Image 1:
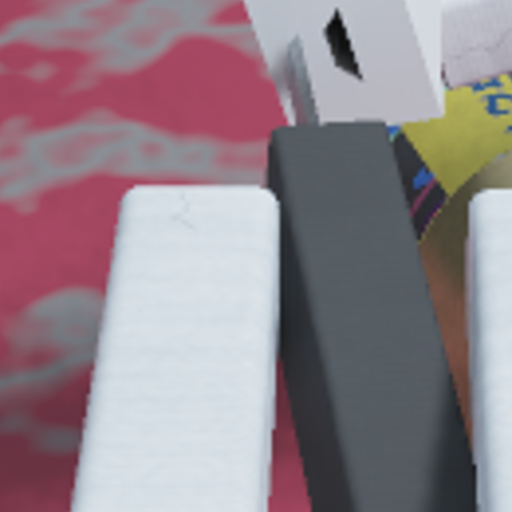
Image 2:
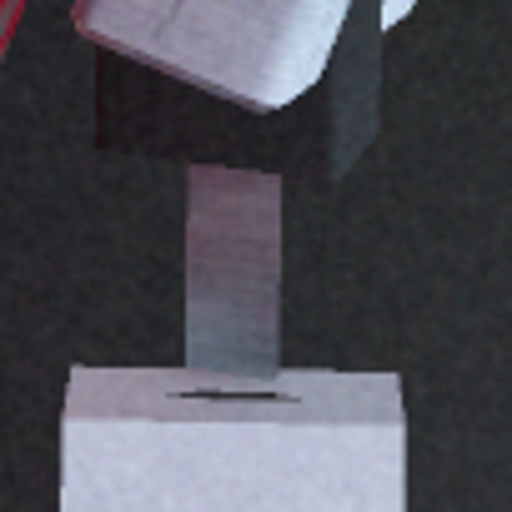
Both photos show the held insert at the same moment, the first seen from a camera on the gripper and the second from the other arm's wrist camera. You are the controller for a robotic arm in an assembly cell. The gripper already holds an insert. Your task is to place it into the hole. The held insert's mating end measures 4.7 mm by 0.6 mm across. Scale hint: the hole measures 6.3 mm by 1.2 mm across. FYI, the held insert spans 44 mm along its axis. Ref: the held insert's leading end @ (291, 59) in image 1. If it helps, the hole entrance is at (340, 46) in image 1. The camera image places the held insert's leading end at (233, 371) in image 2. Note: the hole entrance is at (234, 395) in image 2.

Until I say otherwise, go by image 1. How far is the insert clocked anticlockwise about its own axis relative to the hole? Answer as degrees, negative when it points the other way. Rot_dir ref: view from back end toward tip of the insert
-18
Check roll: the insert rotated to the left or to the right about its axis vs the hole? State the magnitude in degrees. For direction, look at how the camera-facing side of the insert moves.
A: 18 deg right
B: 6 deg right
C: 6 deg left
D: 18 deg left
A
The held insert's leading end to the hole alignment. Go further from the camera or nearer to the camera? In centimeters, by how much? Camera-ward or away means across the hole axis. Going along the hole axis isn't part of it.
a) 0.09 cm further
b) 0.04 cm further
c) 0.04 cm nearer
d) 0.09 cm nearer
d
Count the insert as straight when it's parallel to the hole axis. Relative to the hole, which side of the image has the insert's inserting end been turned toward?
Left
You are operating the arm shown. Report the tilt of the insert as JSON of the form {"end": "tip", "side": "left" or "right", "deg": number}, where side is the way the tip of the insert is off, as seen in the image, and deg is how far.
{"end": "tip", "side": "left", "deg": 10}
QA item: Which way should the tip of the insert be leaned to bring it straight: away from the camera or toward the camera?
The tip should be leaned 3° toward the camera.
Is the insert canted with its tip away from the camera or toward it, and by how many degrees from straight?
Tip away from the camera, 3°
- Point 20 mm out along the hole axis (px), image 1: (336, 288)
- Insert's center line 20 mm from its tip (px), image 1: (344, 288)
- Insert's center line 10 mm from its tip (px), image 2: (236, 180)
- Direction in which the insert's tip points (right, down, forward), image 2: [-0.01, 0.94, 0.34]
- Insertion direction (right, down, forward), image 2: [-0.02, 0.99, 0.16]
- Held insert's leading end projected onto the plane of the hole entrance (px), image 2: (232, 378)
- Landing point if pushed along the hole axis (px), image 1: (291, 55)
